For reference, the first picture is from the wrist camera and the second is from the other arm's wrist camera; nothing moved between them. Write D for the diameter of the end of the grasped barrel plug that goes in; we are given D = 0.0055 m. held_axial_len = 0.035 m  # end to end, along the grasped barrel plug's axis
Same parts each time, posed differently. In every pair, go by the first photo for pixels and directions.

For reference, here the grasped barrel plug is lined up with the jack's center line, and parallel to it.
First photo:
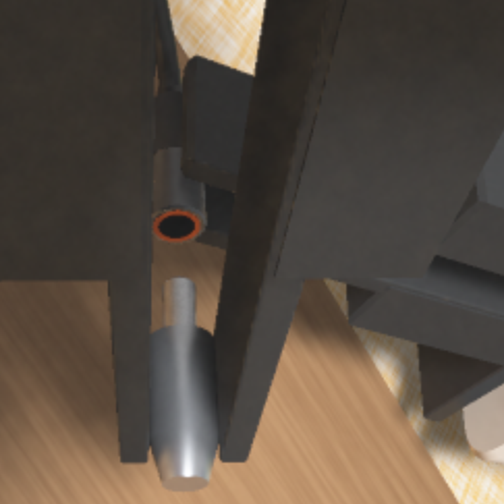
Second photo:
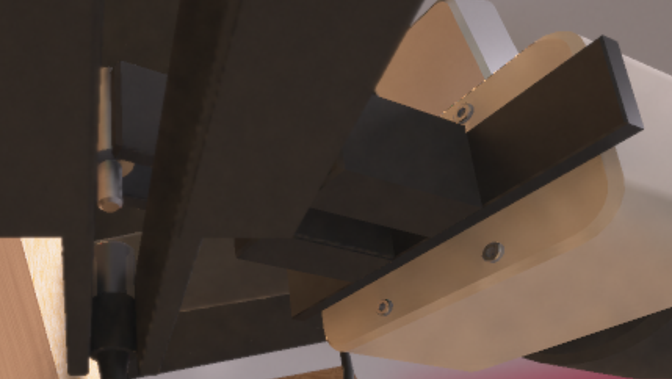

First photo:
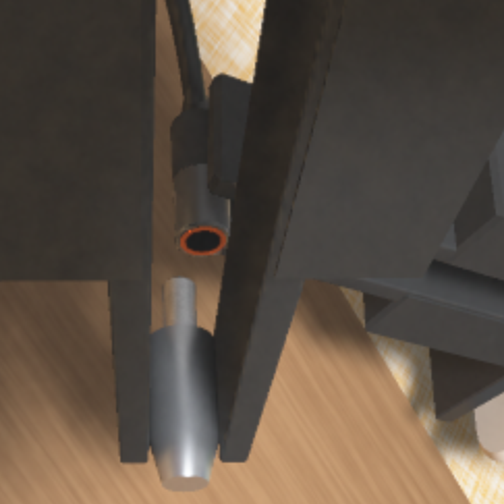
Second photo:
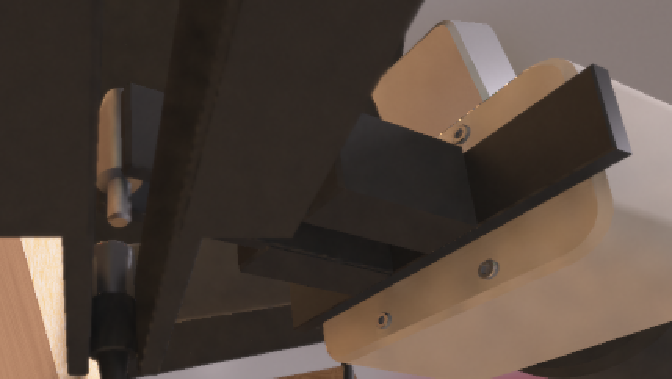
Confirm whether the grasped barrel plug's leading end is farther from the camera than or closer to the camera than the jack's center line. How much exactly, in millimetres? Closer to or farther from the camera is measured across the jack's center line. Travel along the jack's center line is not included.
closer, 4.7 mm
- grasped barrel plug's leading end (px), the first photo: (178, 283)
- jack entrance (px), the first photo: (203, 241)
